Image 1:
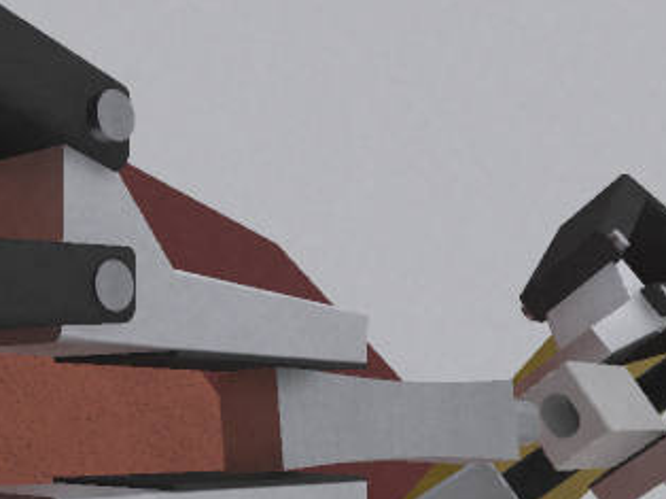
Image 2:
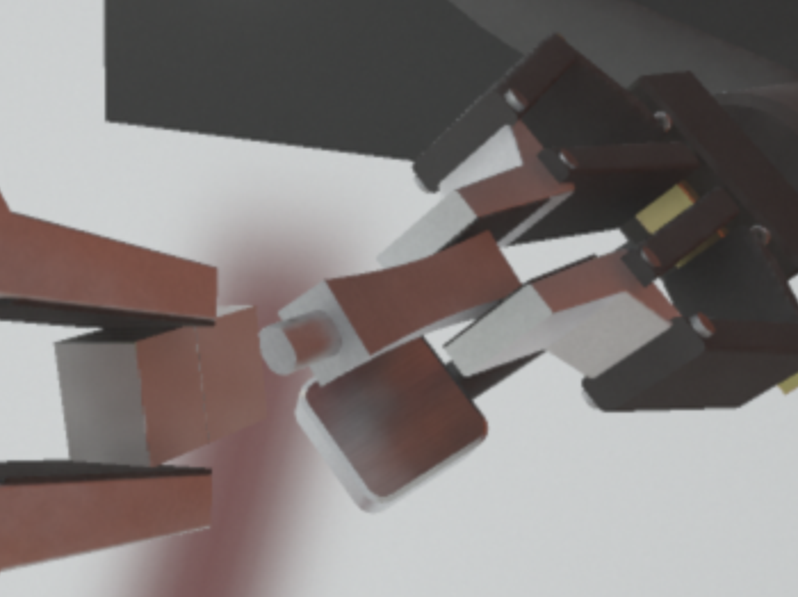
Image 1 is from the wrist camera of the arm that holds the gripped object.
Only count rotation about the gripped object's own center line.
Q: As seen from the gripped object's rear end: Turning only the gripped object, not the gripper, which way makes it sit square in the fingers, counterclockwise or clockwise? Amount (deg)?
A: clockwise, 6°

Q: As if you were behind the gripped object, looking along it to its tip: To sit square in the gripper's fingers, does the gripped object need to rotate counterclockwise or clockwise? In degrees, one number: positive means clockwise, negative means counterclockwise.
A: 6
